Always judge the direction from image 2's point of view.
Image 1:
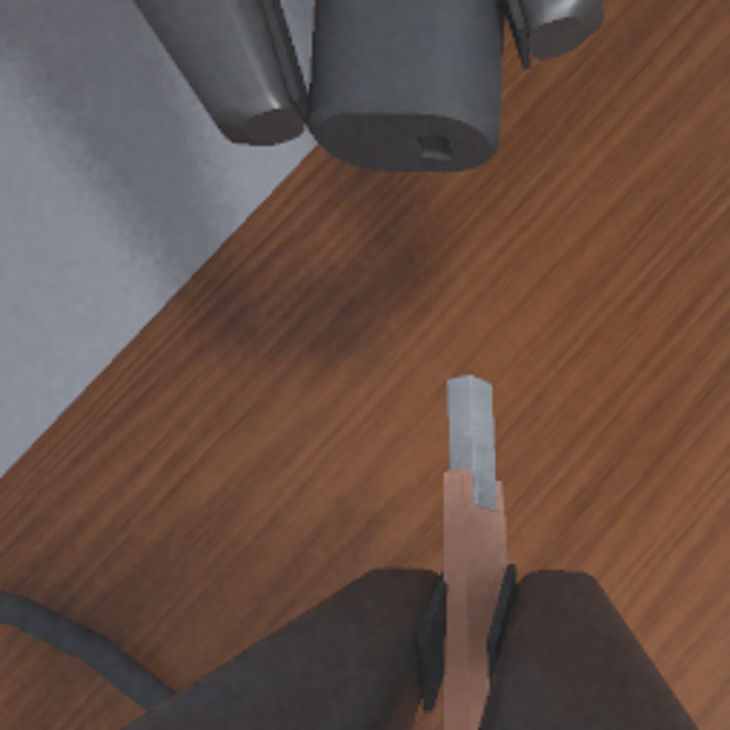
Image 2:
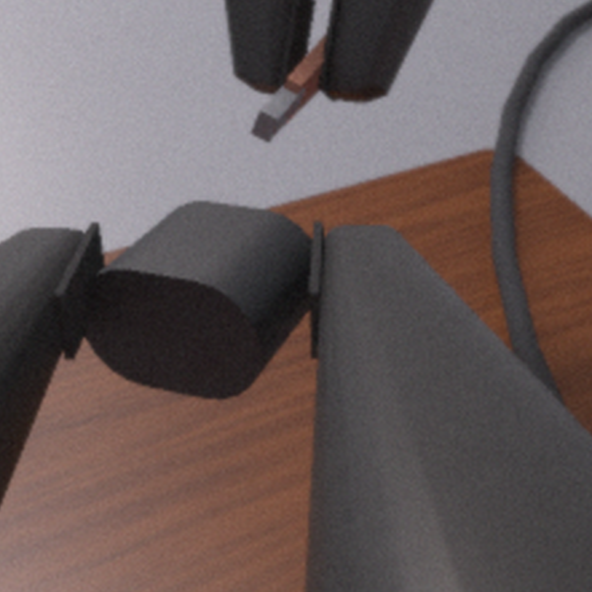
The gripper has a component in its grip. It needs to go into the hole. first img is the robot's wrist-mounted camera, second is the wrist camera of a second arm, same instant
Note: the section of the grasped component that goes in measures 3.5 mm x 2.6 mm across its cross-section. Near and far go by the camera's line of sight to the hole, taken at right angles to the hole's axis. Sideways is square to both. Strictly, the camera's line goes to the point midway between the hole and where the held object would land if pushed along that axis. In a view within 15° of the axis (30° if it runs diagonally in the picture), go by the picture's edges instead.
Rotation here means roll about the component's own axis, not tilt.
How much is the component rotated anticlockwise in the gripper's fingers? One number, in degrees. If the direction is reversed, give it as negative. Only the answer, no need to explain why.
-24.5

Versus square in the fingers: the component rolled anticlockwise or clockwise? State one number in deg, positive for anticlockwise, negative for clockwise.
-24.5

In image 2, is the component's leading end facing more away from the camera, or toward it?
Toward
